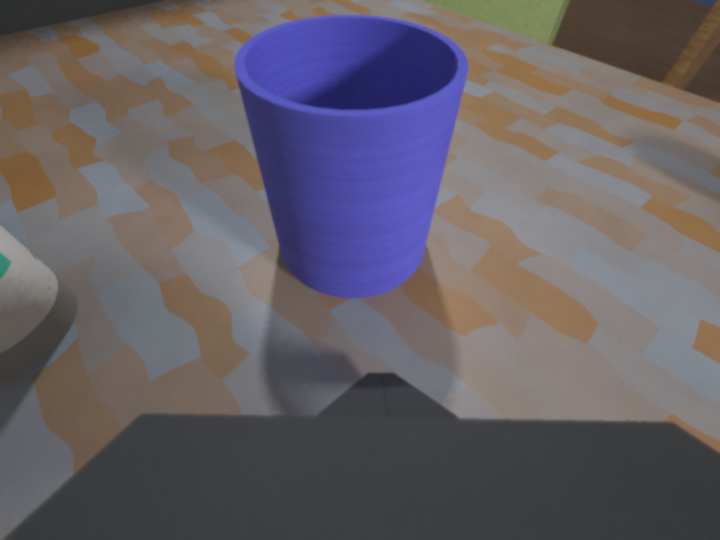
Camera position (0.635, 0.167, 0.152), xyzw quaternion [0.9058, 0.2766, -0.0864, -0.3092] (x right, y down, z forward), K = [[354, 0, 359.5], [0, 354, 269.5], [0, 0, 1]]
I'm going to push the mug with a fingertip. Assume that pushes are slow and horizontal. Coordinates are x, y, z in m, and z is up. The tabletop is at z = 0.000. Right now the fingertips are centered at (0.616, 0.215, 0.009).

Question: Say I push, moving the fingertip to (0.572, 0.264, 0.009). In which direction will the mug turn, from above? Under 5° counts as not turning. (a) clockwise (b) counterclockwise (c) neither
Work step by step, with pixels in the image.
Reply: The push goes from (380, 383) to (358, 260).
In the image, it goes mostly up.
The center of mass is at (353, 172). Projected to the push's height, it's at (353, 219).
The push's line passes through the center of mass.
Pushing up, through the center of mass, slides it with almost no turn.
Answer: c

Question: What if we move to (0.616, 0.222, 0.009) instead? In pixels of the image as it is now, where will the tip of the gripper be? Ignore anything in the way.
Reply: (389, 369)
